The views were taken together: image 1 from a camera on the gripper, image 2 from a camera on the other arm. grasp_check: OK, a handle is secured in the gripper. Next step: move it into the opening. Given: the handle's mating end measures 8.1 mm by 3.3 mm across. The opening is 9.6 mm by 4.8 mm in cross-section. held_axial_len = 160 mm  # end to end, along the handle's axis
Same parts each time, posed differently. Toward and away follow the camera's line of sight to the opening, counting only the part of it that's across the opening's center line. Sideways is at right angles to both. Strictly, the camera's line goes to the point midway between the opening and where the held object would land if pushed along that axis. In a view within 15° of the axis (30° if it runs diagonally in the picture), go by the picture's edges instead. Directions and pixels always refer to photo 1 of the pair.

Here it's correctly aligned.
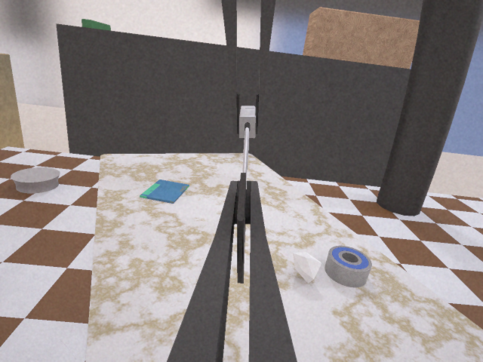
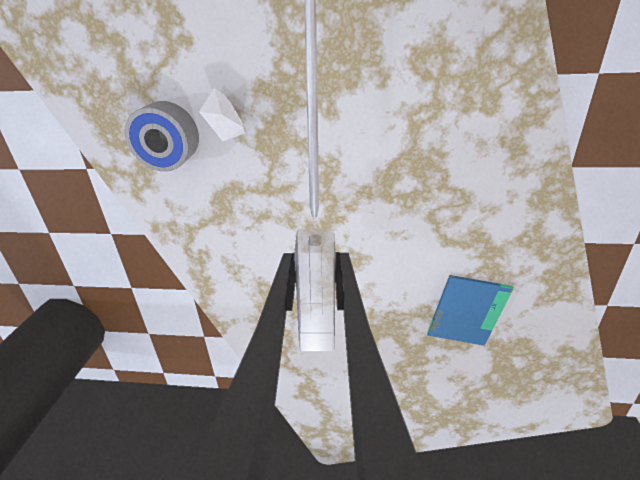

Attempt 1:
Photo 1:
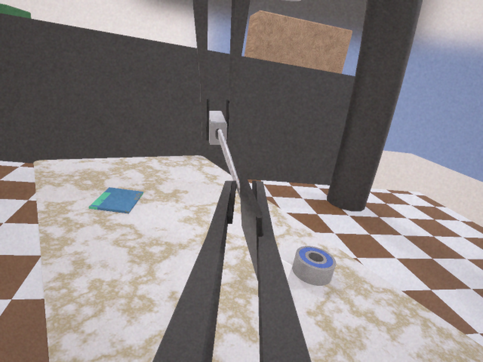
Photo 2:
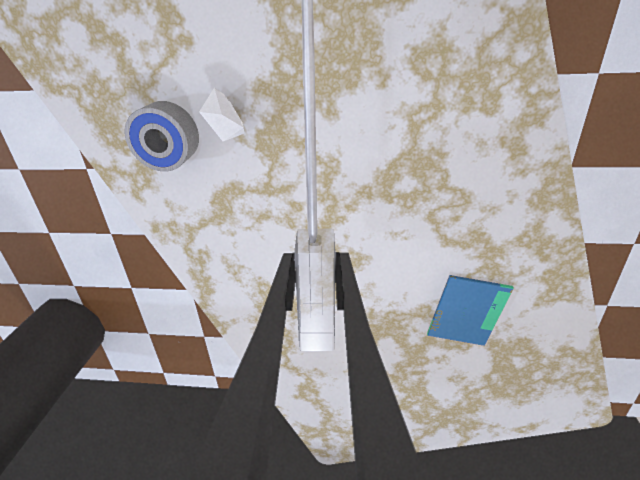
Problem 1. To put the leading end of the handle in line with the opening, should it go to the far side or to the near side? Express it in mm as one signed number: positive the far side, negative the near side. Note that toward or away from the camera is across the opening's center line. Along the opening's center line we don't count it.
1.3

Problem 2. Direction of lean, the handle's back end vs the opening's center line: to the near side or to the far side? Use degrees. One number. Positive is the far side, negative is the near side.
-1

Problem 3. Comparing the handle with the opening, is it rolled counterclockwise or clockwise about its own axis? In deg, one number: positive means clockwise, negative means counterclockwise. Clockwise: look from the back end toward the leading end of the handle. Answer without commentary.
-5

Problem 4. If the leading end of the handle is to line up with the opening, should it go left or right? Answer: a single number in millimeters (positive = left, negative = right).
1.4

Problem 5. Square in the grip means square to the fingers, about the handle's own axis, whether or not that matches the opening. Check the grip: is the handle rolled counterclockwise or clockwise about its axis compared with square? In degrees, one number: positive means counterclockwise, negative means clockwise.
3
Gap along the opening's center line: 1.0 mm

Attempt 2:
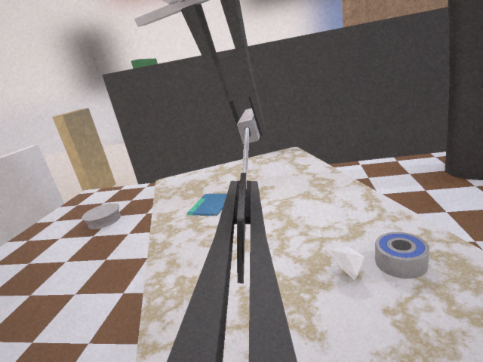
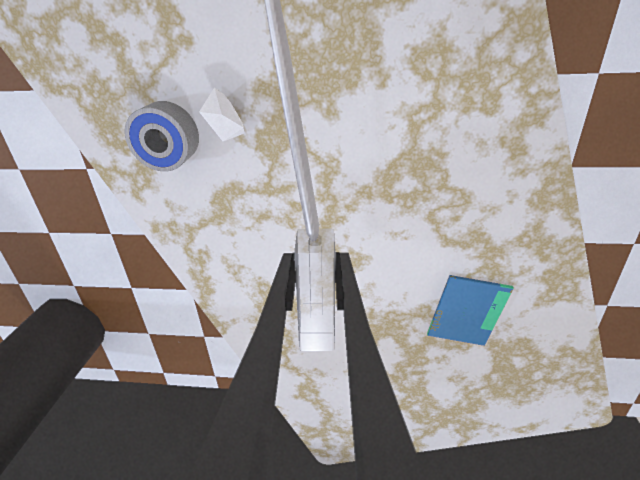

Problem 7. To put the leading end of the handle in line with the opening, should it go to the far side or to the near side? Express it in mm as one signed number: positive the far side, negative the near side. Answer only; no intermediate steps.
1.3

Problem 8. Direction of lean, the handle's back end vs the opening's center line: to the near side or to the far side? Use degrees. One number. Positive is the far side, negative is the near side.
-5

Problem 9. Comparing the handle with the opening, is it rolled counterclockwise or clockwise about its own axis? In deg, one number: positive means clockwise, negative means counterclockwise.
17

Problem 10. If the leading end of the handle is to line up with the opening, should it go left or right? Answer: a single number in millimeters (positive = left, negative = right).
-0.9

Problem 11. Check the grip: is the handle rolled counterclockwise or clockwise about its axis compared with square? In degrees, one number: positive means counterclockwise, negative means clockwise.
0
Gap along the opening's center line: 1.5 mm

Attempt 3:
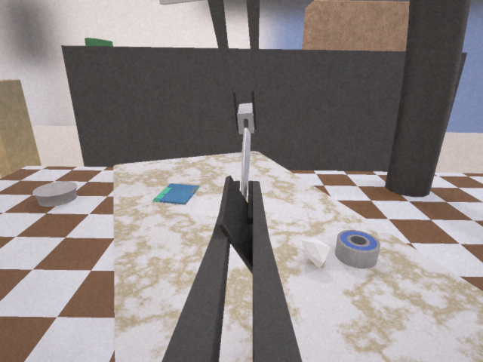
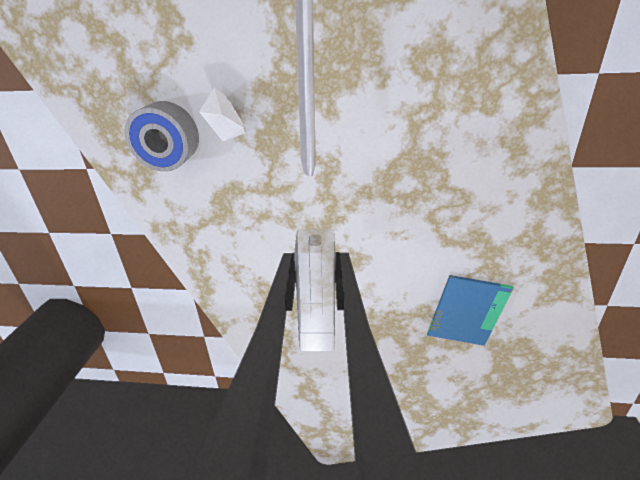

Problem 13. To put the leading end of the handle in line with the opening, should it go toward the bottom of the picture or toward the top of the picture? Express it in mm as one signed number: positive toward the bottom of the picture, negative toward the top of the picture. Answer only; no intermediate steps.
0.5

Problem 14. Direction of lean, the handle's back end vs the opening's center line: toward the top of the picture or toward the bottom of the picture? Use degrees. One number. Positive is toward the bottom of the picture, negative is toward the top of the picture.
0

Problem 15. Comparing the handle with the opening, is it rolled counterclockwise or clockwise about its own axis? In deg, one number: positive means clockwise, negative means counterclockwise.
-24

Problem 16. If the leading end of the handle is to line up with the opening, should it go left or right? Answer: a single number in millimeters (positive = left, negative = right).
1.8

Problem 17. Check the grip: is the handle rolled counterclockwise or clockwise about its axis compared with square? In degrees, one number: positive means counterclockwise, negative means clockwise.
29
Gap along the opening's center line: 25.6 mm
